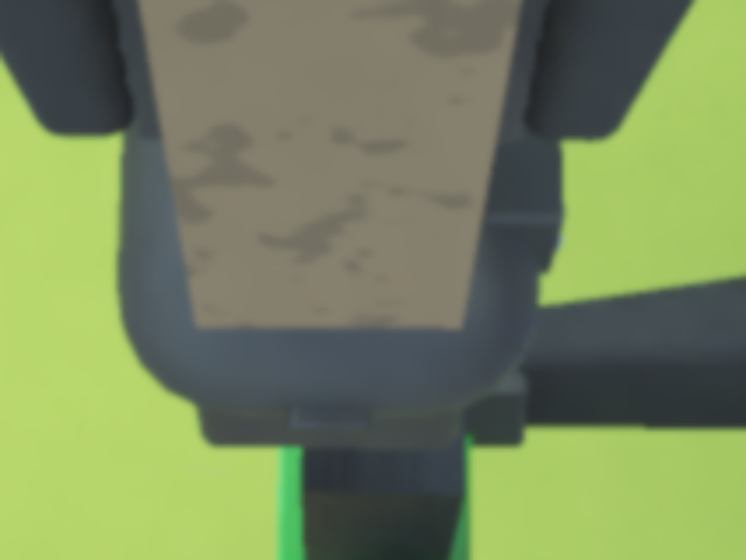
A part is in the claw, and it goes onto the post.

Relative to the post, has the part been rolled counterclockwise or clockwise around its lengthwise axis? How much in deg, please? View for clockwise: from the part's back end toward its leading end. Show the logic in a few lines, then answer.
Across its leading end, its midline runs from (201, 328) to (455, 329)
Matched to the post, that would run from (201, 326) to (455, 331)
So it's rolled about 1° counterclockwise
So: Counterclockwise, 1°
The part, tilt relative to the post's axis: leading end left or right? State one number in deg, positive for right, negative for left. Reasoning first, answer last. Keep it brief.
Leading end at (329, 329)
30 mm back along its center line: (329, 141)
If it were straight, that would be at (329, 141)
The difference has a component of 0.0 px left
At about 17.21 px/mm, that's 0.0 / 17.21 = 0.0 mm
Its back end leans asin(0.0 / 30) = 0° that way
So: 0
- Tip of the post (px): (383, 414)
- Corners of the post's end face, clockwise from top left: (302, 336), (465, 338), (466, 494), (299, 492)
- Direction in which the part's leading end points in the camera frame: [-0.03, 0.27, 0.96]
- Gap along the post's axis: 18.6 mm
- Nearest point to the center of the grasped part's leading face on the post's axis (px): (390, 332)
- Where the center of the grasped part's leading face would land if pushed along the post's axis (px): (328, 411)
